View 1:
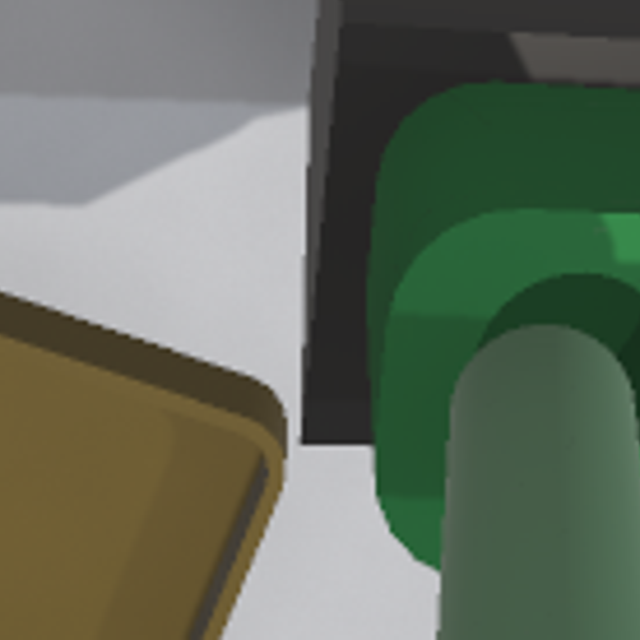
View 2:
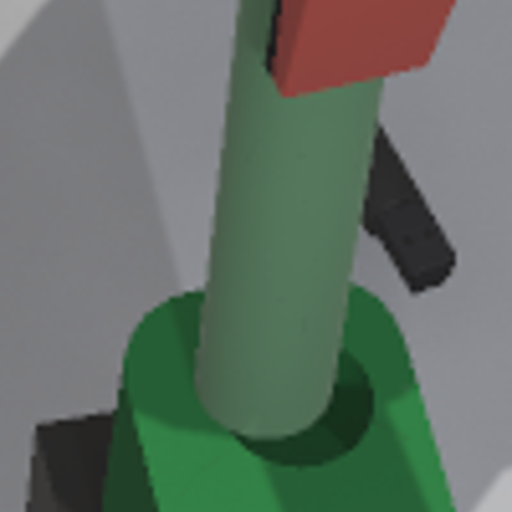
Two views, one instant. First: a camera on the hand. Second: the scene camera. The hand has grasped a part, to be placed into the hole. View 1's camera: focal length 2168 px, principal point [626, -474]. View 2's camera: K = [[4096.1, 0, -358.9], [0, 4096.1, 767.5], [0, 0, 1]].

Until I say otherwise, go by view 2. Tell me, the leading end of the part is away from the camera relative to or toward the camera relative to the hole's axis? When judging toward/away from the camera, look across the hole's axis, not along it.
away
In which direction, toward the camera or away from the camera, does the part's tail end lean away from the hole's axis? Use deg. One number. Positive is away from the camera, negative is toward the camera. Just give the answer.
+4
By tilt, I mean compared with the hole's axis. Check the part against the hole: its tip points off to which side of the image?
Right
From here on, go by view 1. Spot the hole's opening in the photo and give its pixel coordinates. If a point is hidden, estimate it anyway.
[575, 373]
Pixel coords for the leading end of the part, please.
[542, 414]
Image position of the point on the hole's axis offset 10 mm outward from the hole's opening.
[589, 428]
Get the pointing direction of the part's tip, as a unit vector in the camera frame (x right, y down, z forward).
[-0.05, -0.05, 1.00]
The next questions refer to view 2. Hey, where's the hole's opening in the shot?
[296, 399]
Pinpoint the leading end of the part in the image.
[263, 381]
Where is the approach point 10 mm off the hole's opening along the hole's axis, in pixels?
[306, 355]
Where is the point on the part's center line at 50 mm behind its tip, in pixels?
[302, 107]
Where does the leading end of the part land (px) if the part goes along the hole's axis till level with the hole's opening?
[263, 385]
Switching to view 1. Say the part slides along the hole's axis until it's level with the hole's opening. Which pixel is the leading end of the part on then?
[541, 410]
